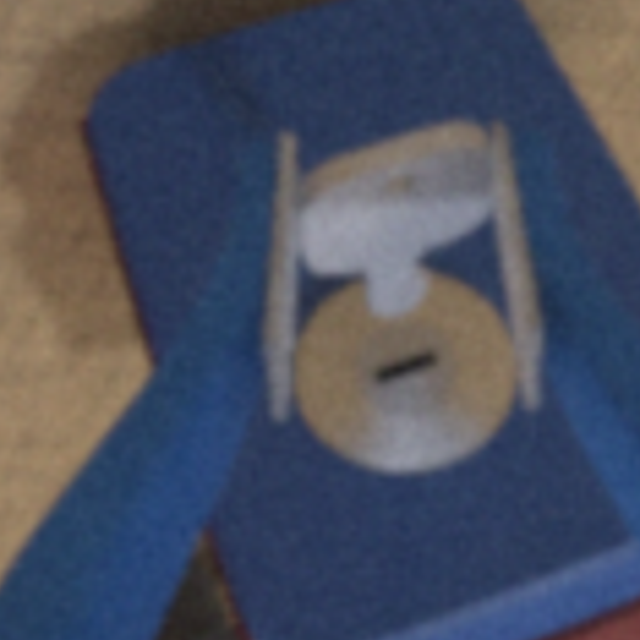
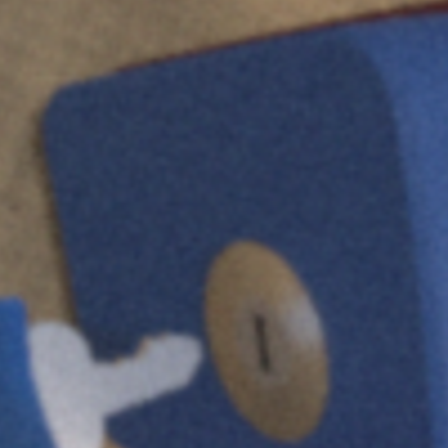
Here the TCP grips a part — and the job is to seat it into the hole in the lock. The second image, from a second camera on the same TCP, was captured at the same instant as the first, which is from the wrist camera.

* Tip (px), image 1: (399, 307)
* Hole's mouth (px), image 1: (405, 367)
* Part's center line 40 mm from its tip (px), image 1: (394, 157)
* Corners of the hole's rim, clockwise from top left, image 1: (371, 370), (432, 349), (438, 364), (377, 385)
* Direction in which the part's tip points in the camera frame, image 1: [0.04, 0.52, 0.86]
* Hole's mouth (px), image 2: (262, 343)
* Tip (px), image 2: (195, 348)
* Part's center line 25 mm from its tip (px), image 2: (51, 402)
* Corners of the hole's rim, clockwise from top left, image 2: (253, 313), (263, 315), (271, 373), (261, 370)
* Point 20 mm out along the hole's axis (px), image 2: (146, 379)
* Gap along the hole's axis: 9.0 mm
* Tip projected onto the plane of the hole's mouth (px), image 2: (245, 332)
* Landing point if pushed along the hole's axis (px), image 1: (401, 338)
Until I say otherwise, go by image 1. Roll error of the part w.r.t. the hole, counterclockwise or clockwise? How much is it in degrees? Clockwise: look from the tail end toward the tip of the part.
Clockwise, 2°
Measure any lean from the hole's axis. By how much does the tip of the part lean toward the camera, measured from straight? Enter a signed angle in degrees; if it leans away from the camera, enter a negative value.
-6°
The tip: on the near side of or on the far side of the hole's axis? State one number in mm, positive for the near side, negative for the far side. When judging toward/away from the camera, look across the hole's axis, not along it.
-4.4
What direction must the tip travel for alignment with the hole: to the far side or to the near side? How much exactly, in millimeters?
Near side, 4.4 mm
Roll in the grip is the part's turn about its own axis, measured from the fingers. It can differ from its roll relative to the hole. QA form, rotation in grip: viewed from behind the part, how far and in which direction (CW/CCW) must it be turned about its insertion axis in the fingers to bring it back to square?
17° CW
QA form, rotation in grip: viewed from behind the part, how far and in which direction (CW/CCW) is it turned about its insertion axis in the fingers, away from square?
17° CCW
